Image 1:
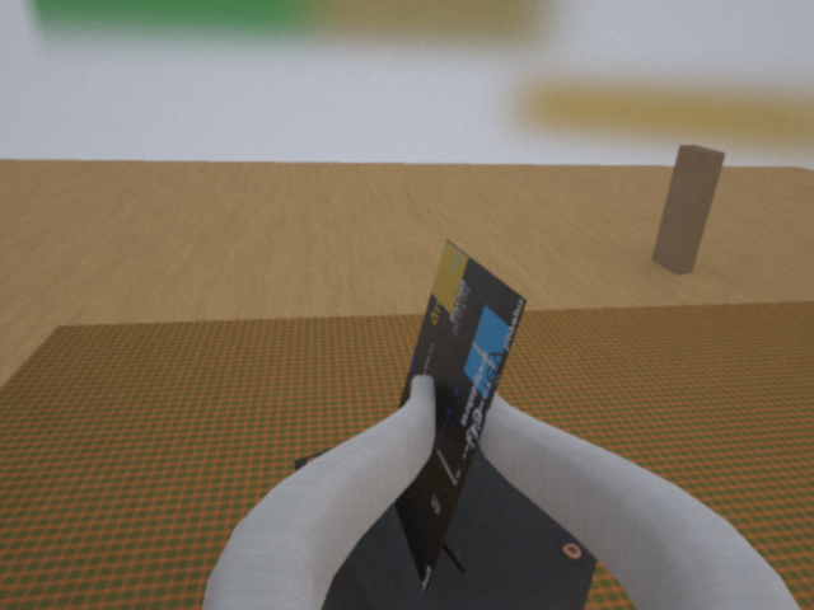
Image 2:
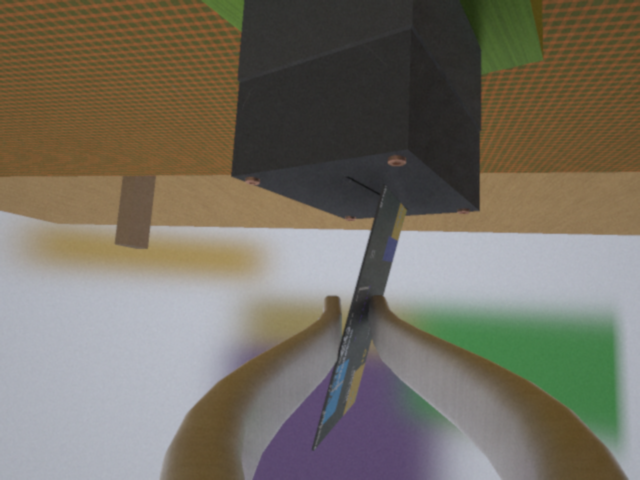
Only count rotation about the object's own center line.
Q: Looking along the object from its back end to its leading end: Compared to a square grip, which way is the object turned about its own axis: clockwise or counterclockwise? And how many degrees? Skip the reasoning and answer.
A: Counterclockwise, 17 degrees
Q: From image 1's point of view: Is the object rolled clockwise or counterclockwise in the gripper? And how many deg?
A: Counterclockwise, 17 degrees
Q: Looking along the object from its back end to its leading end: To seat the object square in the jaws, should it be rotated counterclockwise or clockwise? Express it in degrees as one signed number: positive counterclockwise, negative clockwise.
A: -17
